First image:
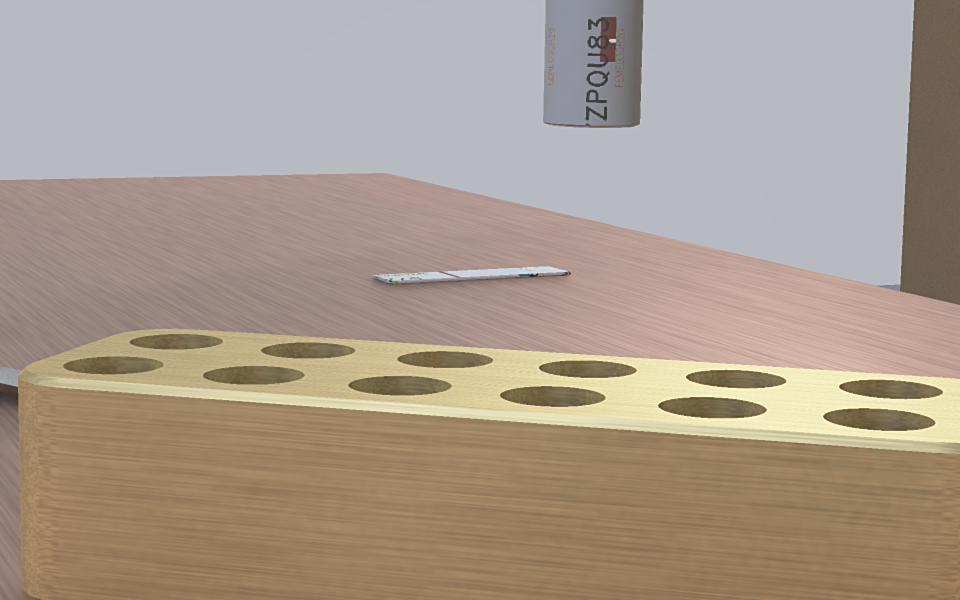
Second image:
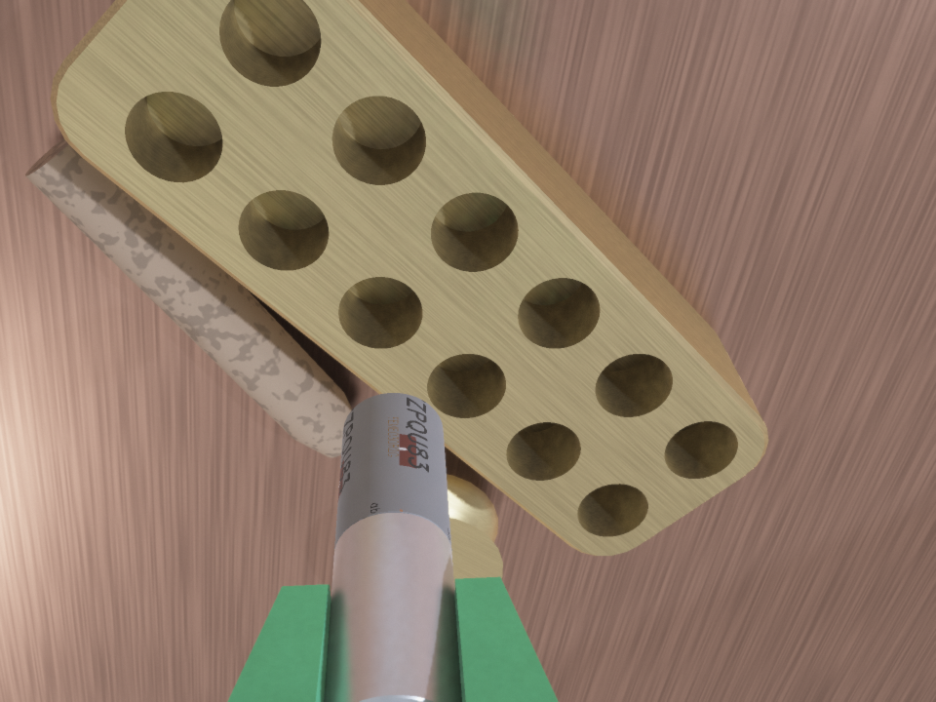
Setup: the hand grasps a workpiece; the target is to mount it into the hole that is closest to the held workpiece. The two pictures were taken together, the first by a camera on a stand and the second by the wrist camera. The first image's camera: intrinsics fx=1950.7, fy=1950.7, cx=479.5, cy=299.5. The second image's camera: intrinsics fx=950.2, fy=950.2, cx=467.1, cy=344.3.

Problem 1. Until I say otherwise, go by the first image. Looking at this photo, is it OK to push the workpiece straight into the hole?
No. Move the workpiece 3.5 mm away from the camera. Then push it straight in.
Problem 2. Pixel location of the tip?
[591, 125]
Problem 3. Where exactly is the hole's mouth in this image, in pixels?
[587, 368]
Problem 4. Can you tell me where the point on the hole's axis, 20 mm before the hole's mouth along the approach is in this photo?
[591, 238]
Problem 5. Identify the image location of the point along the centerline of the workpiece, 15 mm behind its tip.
[594, 22]
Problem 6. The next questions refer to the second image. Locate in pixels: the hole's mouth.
[380, 313]
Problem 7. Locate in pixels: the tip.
[393, 431]
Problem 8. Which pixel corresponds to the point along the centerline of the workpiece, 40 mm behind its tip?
[393, 661]
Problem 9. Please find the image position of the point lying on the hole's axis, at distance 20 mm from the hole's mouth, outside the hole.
[379, 378]
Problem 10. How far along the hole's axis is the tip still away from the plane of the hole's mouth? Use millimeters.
37.1 mm
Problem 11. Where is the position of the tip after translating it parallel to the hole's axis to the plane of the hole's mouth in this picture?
[393, 300]
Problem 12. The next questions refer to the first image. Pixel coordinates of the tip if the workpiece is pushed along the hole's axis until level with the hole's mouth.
[585, 373]
